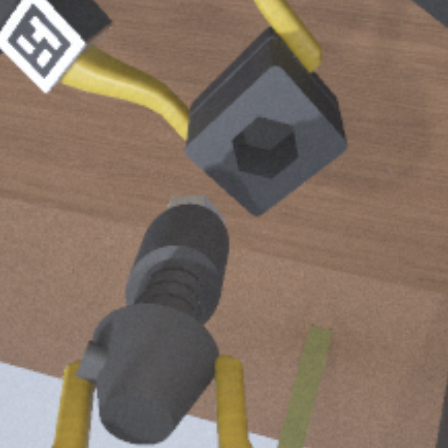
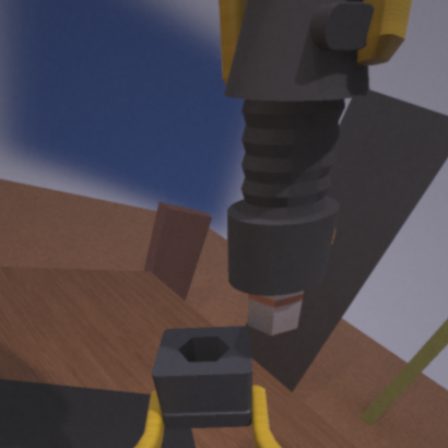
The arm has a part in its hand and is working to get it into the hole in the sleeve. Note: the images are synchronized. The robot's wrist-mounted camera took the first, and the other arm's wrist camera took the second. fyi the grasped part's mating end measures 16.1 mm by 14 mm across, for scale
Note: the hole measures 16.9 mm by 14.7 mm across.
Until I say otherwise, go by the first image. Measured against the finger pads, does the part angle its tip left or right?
right
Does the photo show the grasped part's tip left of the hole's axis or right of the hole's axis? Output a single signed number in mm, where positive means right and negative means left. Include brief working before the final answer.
Tip at (193, 219), hole at (265, 149)
Gap along the axis ≈ 10.9 mm
Pushed straight in, it lands at (195, 194)
Its miss has a component of 68.0 px left
Scale that way ≈ 4.01 px/mm
Offset = 68.0 / 4.01 = 17.0 mm
Final answer: -17.0
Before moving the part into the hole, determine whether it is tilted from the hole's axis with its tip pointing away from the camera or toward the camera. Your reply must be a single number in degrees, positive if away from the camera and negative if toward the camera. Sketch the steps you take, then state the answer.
If it were straight, the part would be seen about 36° from end-on
It's seen about 33° from end-on
Its rear end leans 36 - 33 = 3° toward the camera, so its tip points away from the camera
Final answer: +3
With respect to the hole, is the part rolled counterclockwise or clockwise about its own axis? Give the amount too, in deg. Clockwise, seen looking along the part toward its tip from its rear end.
counterclockwise, 23°
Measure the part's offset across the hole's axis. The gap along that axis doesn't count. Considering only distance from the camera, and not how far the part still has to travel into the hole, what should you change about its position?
Move it closer to the camera
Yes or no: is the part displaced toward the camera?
No
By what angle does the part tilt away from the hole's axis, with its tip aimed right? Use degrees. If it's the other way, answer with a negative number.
+6
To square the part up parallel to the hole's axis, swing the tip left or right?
left
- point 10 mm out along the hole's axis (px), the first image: (266, 171)
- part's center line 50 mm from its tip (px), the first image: (152, 363)
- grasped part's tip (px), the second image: (272, 319)
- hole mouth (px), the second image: (204, 348)
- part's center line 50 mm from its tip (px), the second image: (297, 76)
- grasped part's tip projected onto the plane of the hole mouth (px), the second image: (270, 351)
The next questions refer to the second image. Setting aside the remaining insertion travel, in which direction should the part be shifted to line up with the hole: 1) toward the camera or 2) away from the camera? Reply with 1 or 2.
2
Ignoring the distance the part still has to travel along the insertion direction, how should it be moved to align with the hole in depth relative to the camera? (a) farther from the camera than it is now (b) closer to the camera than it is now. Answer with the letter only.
a
